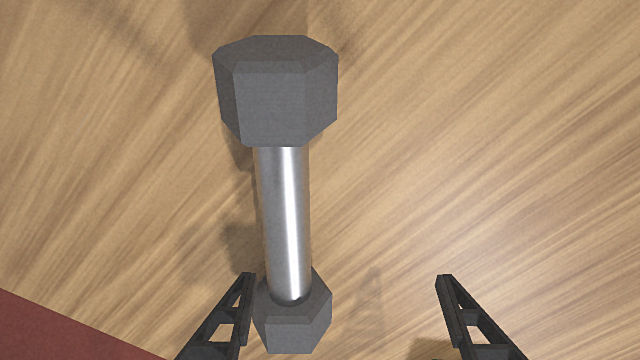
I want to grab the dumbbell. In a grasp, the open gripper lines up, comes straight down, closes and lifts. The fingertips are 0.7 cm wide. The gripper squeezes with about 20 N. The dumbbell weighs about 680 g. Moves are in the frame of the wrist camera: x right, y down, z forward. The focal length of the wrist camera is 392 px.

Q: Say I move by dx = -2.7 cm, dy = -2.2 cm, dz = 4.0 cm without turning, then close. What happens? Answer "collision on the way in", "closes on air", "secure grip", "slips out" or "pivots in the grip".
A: secure grip

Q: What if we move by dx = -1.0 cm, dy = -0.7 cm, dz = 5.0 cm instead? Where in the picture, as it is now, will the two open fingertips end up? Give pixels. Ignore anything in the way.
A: (254, 240) and (388, 241)

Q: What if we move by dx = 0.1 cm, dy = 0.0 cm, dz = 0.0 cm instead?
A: (259, 278) and (437, 279)
